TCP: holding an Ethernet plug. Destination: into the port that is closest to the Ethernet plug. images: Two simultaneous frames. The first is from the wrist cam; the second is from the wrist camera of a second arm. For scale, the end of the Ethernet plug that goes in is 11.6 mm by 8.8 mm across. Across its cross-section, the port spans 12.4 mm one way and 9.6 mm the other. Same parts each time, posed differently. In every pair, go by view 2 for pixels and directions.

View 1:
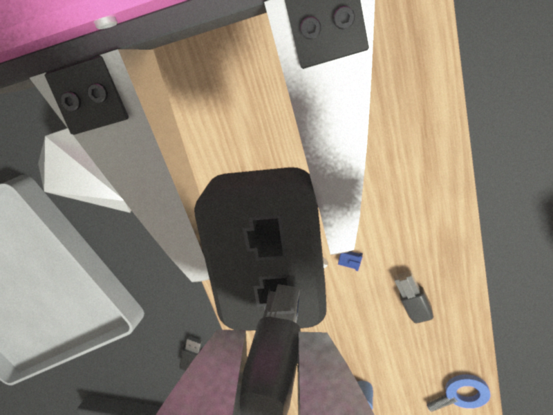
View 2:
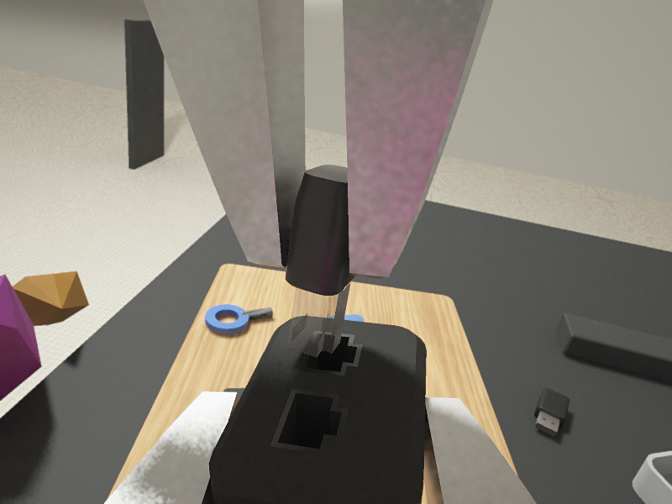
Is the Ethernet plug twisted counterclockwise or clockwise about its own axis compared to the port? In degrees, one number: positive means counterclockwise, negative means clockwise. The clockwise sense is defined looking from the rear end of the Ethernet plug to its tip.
-10
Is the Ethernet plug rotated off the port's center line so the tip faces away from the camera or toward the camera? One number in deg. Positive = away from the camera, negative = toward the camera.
-5
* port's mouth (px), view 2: [328, 351]
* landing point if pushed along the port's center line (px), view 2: [312, 349]
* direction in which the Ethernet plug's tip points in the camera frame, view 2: [-0.15, 0.93, 0.35]

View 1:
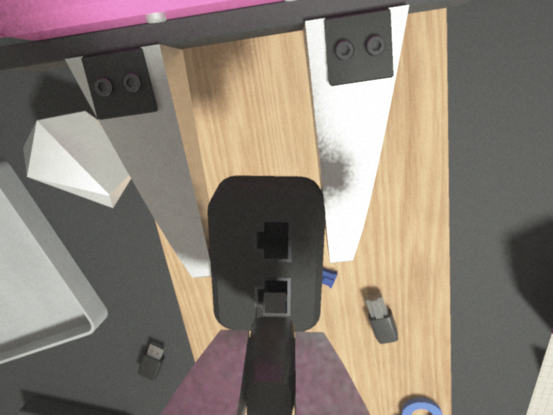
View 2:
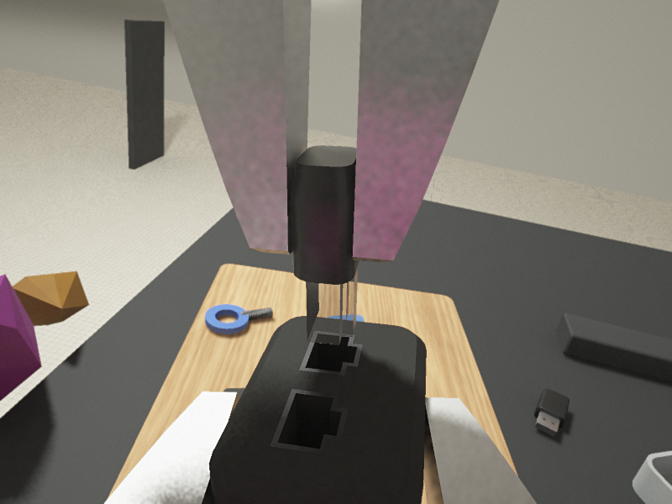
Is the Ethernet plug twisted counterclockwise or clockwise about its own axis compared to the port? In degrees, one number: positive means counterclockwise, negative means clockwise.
0
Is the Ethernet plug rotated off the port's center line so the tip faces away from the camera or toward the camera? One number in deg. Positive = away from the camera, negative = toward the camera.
0
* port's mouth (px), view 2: [328, 351]
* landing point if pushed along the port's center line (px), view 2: [328, 351]
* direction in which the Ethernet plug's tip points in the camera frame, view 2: [-0.01, 0.90, 0.43]

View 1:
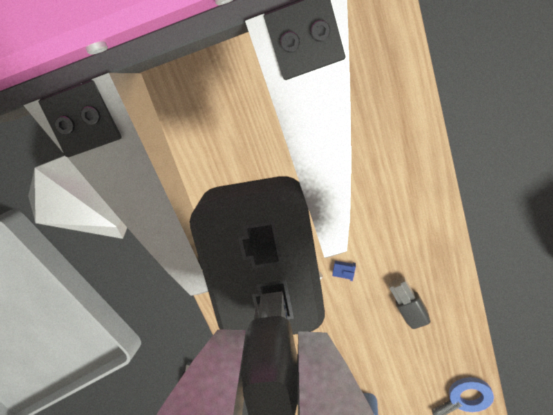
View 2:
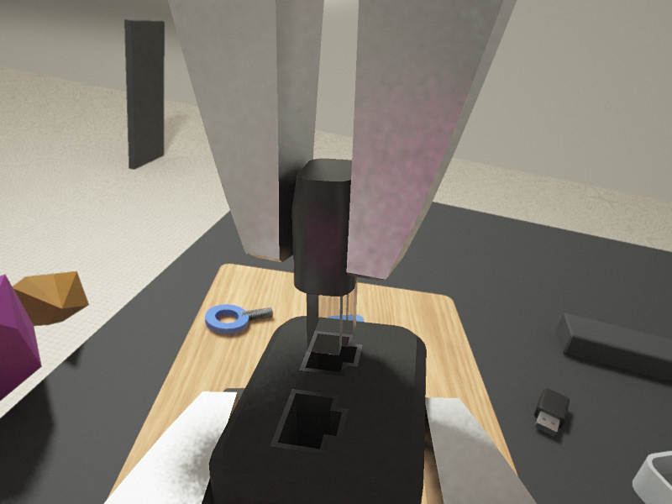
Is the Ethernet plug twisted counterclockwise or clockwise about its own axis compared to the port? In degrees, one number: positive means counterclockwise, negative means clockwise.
0
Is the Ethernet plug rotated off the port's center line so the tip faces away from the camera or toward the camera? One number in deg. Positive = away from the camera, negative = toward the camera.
0
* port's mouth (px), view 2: [328, 351]
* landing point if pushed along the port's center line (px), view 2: [328, 351]
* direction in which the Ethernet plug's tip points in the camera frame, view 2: [-0.01, 0.90, 0.43]

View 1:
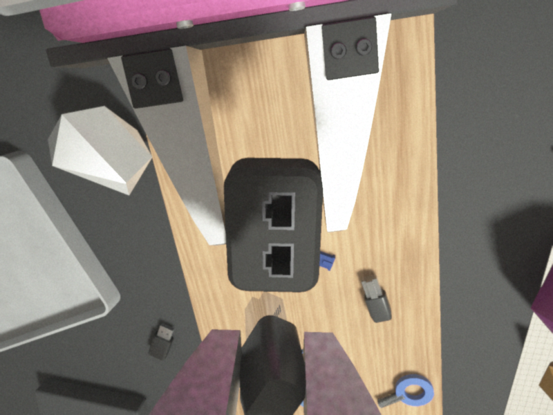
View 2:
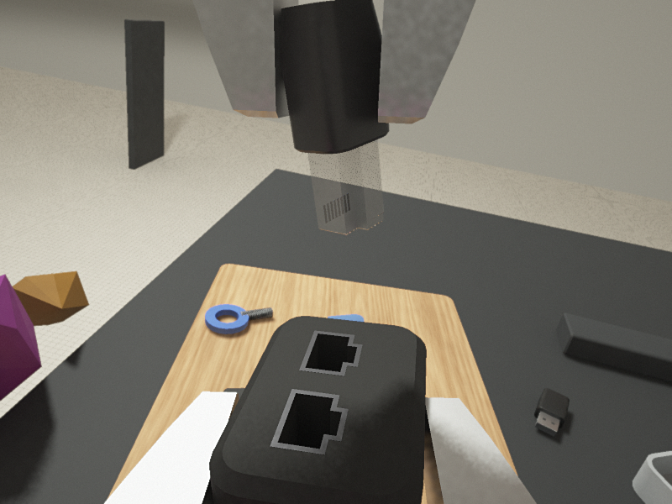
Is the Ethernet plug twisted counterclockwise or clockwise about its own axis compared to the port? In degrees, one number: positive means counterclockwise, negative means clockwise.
-29
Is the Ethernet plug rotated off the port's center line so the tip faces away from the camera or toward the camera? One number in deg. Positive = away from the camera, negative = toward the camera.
-1
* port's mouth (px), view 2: [328, 351]
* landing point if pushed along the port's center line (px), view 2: [348, 354]
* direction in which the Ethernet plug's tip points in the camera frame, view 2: [0.12, 0.90, 0.41]
